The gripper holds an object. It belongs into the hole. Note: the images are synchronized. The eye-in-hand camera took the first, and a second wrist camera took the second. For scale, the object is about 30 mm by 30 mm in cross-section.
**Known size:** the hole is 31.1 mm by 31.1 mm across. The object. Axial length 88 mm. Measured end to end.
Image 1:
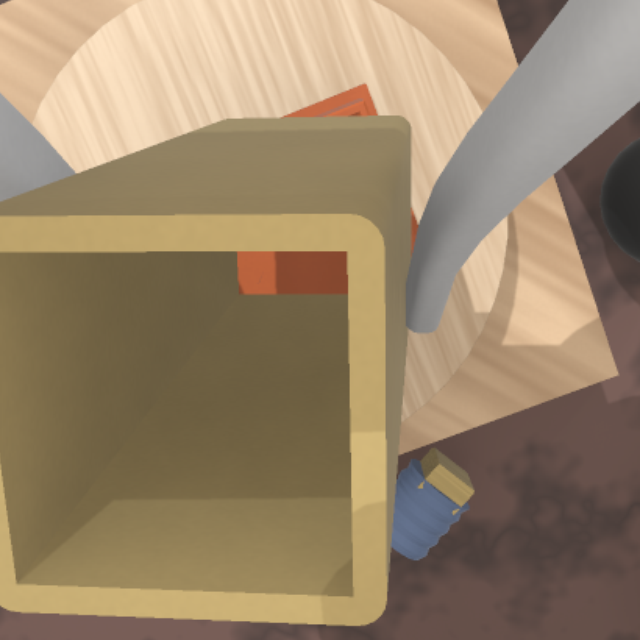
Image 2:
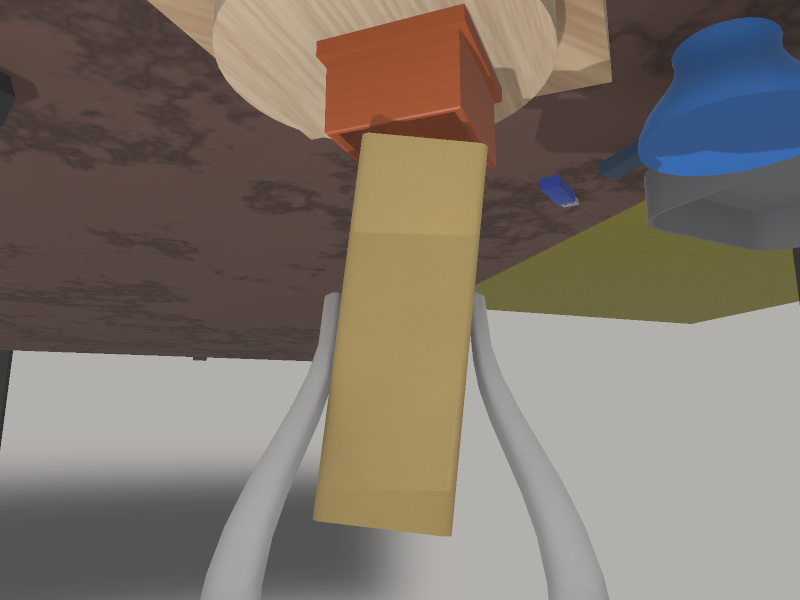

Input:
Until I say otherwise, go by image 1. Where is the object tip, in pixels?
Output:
(314, 215)

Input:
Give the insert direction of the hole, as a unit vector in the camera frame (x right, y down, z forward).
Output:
[0.00, -0.26, 0.97]

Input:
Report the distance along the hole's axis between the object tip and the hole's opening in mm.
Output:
5.8 mm

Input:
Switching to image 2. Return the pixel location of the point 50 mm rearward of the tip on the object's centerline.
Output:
(403, 355)

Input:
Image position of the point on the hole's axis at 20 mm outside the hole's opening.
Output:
(415, 222)

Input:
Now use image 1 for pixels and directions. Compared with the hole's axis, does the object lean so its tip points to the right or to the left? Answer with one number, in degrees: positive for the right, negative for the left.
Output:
6

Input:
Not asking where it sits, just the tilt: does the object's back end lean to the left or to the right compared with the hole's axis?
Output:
Left

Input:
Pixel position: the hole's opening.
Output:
(301, 246)

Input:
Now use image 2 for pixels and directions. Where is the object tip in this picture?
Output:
(424, 162)

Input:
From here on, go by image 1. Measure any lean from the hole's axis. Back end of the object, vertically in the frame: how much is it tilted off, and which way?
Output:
2°, down

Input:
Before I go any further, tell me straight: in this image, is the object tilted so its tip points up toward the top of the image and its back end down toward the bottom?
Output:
Yes

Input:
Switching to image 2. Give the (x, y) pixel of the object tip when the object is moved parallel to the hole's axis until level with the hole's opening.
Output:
(424, 141)

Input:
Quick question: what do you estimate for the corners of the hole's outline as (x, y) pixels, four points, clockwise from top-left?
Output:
(337, 136), (453, 114), (486, 165), (385, 181)

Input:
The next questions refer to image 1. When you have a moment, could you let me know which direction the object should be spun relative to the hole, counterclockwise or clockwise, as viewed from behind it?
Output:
Counterclockwise

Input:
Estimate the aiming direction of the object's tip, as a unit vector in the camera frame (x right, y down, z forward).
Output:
[0.11, -0.30, 0.95]

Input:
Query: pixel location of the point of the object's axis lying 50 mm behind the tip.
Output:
(260, 295)

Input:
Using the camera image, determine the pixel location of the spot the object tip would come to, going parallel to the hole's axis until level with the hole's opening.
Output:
(314, 210)

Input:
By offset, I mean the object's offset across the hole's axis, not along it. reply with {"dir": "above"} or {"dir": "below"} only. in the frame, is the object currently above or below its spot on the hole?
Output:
{"dir": "above"}

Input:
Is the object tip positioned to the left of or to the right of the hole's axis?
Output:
Right

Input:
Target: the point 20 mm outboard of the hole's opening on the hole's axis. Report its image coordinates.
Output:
(298, 268)

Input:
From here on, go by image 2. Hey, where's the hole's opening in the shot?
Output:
(415, 151)

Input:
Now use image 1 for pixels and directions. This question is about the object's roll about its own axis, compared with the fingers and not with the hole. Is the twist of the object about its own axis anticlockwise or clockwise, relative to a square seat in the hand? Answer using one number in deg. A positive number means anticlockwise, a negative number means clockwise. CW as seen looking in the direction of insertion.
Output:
1
